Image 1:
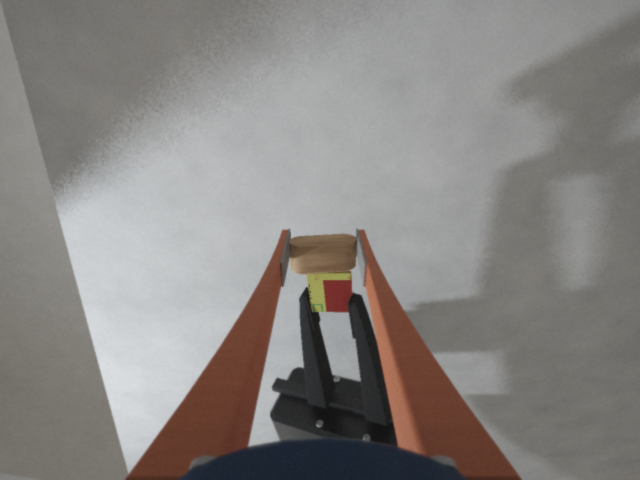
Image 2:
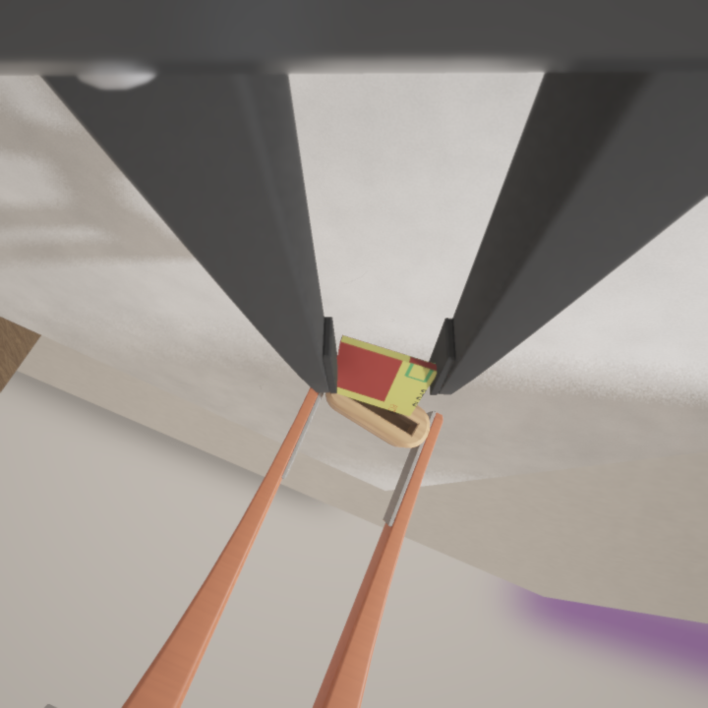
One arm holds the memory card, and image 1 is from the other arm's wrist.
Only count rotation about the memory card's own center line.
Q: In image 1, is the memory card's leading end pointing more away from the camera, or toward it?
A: Toward

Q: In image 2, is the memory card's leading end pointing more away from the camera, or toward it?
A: Away

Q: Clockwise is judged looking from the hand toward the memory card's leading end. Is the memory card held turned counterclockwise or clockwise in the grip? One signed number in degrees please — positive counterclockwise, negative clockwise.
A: -15.3

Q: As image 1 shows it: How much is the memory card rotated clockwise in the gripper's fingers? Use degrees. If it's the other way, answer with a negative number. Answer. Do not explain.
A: -15.3

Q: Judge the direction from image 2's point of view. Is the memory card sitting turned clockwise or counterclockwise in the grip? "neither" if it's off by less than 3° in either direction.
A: Clockwise

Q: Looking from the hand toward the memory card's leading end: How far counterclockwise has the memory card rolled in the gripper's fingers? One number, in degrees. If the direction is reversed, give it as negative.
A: -15.3
